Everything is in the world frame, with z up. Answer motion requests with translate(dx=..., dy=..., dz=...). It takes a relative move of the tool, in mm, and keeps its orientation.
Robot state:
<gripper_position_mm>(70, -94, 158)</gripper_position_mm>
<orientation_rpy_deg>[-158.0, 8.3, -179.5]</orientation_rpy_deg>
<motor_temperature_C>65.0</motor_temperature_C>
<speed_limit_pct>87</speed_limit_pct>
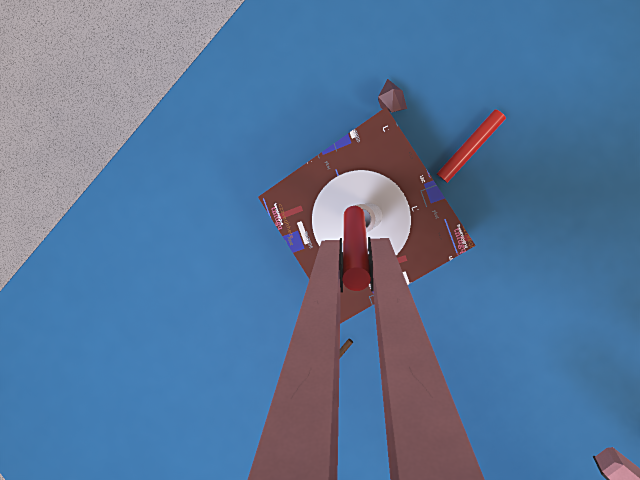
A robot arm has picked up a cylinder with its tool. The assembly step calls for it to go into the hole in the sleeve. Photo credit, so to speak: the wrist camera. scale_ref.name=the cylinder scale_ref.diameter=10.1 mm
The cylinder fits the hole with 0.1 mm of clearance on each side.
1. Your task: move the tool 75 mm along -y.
translate(dx=0, dy=-75, dz=0)
